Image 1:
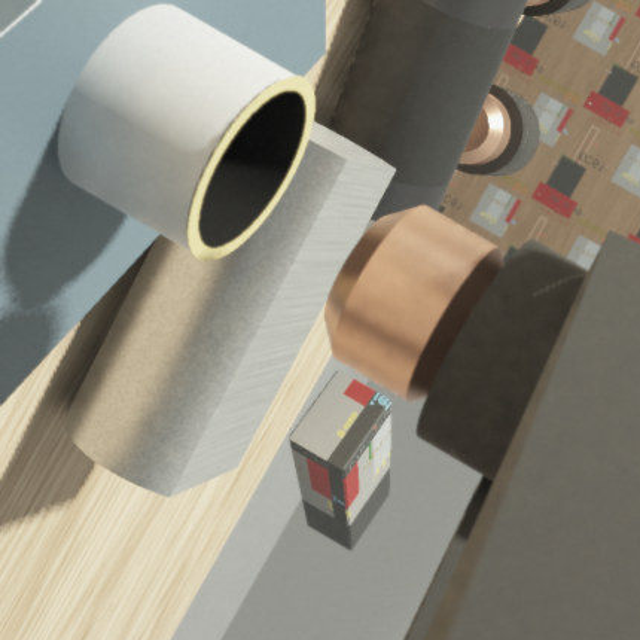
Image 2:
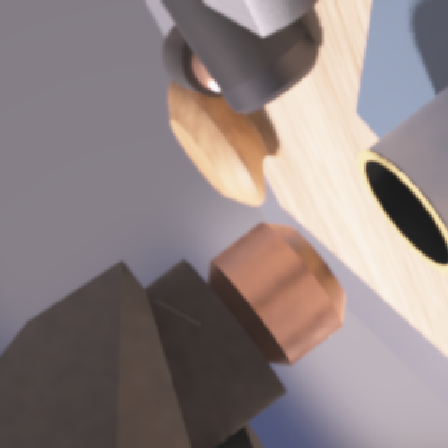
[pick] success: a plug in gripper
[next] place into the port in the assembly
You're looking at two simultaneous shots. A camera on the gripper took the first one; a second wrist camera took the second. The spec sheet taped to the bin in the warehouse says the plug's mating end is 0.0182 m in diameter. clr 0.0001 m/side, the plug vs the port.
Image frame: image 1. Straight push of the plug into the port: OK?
No. Move the plug 3.4 mm toward the top of the picture. Then guide it straight in.
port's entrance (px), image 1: (254, 170)
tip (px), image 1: (359, 269)
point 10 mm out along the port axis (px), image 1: (337, 218)
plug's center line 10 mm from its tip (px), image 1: (443, 318)
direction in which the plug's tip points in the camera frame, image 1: [-0.86, -0.50, 0.04]
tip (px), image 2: (316, 263)
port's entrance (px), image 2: (406, 213)
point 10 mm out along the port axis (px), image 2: (349, 257)
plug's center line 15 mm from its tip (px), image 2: (228, 330)
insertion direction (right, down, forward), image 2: [0.79, -0.61, -0.02]
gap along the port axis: 14.6 mm
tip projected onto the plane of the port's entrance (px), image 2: (401, 197)
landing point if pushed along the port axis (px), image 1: (237, 198)
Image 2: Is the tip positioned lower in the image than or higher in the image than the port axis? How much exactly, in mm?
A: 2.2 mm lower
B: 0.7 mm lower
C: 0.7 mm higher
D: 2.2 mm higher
D
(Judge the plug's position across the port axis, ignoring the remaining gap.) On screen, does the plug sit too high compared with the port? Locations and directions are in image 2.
Yes
